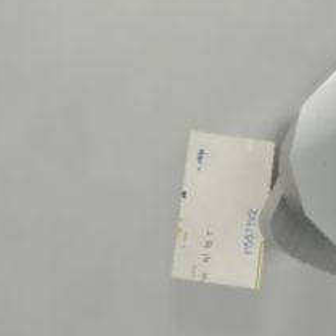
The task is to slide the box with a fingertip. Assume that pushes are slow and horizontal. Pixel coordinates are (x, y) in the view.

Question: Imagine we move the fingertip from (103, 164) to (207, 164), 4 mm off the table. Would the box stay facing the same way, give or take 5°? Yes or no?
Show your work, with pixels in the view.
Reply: In the view, it goes mostly right.
The center of mass is at (223, 208).
The push's line passes above the center of mass.
Pushing right, above the center of mass, turns it clockwise.
Answer: No
